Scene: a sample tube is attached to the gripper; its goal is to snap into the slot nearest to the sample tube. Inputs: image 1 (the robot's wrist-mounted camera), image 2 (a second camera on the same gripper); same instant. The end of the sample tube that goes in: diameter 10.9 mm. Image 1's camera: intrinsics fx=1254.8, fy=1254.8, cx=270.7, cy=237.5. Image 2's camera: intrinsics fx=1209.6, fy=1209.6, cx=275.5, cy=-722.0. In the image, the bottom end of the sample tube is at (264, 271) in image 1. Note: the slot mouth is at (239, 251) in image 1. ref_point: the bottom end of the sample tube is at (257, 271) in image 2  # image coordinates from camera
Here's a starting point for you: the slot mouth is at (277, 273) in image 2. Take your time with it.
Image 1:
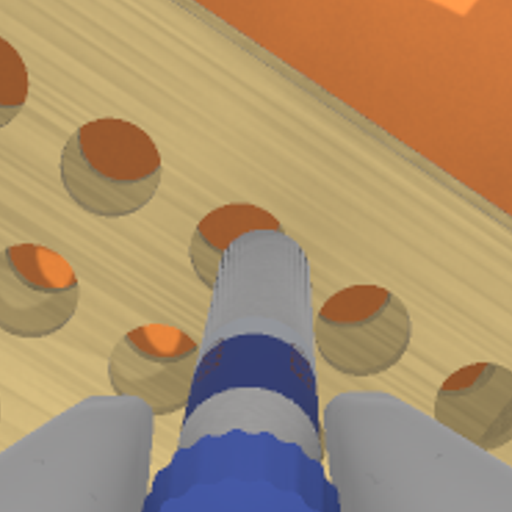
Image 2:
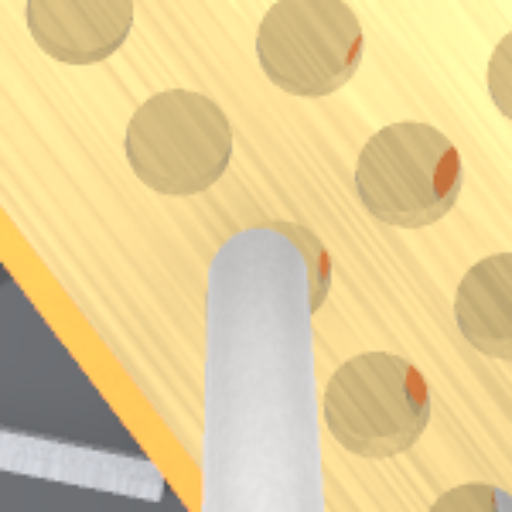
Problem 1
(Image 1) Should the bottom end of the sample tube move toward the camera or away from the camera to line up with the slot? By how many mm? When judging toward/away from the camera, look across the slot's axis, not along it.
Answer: toward, 2.0 mm

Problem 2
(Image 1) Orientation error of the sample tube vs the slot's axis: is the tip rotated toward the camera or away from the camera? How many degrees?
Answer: away, 2°

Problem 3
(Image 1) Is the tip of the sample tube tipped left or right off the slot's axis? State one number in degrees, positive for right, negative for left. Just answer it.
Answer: +3

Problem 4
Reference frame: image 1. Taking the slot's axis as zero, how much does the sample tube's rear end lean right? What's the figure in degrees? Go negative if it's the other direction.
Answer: -3

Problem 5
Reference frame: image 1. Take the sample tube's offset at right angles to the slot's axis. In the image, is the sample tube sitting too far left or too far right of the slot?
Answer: Right

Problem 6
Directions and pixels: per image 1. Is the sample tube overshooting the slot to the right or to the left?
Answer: right
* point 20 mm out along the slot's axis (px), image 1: (240, 301)
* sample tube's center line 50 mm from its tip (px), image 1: (251, 427)
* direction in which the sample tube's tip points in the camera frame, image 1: [0.02, -0.23, 0.97]
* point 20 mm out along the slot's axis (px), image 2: (278, 446)
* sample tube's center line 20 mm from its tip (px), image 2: (261, 456)
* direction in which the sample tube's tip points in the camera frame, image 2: [-0.04, -0.05, 1.00]
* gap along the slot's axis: 2.9 mm
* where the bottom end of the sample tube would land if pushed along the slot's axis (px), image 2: (257, 250)
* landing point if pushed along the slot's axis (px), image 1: (263, 265)

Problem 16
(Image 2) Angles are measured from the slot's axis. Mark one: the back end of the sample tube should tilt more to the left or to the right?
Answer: left
